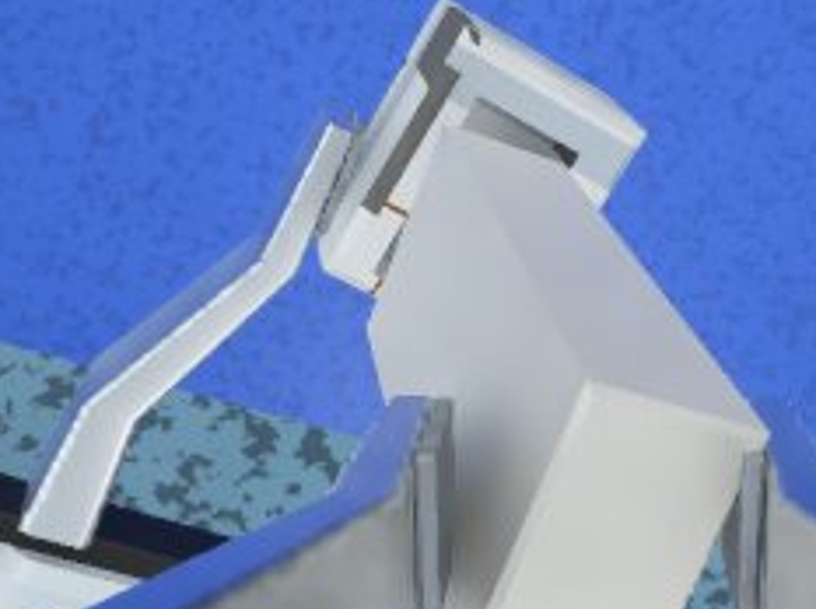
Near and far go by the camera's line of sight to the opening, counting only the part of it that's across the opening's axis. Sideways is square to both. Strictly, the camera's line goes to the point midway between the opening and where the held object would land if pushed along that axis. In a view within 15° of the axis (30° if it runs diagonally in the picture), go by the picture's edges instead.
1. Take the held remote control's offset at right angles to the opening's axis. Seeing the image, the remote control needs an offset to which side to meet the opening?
The right
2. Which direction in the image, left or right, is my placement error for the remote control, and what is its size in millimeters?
Left, 3.8 mm
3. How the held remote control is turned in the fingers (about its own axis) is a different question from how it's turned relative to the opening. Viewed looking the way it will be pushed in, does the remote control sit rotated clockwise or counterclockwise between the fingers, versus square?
clockwise
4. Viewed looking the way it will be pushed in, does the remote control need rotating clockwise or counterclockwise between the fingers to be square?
counterclockwise
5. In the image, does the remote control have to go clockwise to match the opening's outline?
Yes.
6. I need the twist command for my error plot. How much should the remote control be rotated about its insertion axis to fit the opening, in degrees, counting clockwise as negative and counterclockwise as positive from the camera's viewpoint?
-10.2°
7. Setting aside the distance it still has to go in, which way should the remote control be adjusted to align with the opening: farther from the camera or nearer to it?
Farther
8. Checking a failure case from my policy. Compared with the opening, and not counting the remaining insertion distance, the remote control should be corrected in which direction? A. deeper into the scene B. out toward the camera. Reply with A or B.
A
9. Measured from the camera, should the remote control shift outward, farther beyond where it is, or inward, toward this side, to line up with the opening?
Outward
